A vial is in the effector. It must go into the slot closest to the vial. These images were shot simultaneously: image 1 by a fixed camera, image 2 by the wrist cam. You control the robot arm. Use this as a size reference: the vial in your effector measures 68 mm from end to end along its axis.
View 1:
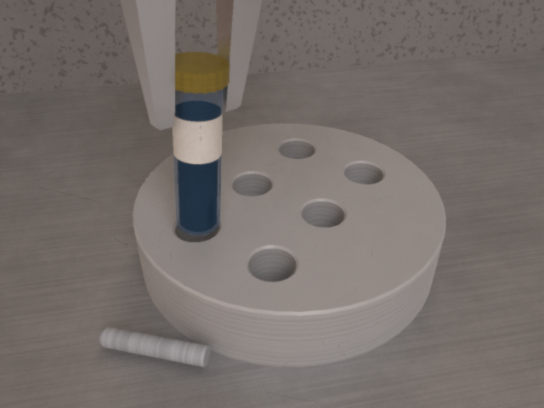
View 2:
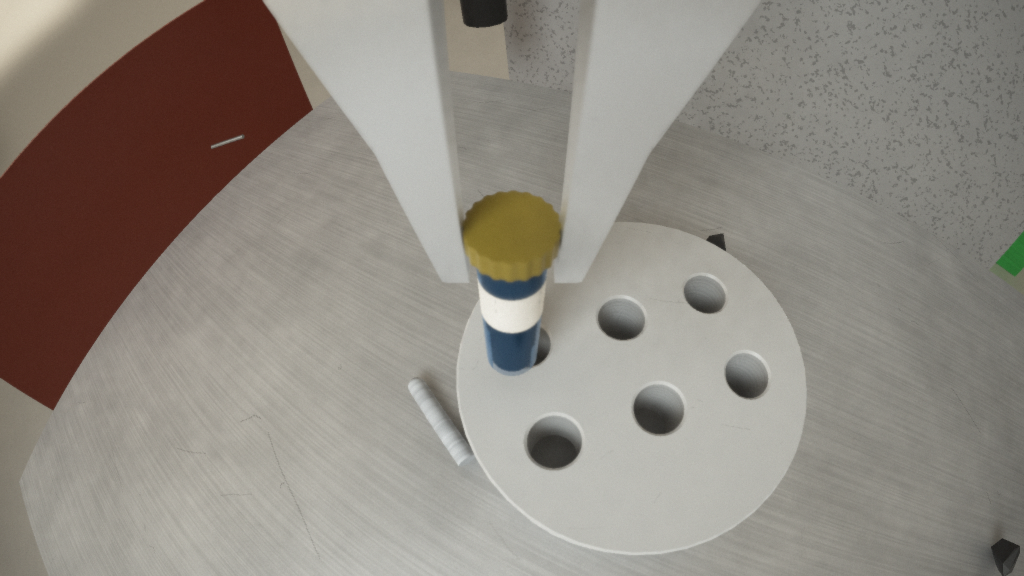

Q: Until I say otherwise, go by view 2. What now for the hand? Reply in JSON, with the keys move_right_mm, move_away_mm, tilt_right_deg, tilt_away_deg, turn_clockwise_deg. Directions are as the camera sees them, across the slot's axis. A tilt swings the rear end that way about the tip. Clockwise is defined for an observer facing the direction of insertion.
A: {"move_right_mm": 5.7, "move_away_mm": 8.0, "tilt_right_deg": -5, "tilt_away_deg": 1, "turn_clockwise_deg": 0}
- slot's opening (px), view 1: (197, 226)
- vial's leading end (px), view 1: (198, 223)
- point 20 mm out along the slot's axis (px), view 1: (193, 188)
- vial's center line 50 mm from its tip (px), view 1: (197, 111)
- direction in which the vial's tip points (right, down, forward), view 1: [-0.07, 0.82, 0.56]
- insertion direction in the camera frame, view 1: [0.00, 0.80, 0.60]
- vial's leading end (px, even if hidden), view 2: (511, 354)
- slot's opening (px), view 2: (525, 343)
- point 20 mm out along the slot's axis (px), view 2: (522, 317)
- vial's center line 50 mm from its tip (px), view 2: (511, 271)
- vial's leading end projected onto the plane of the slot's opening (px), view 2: (514, 364)
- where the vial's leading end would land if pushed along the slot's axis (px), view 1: (200, 240)
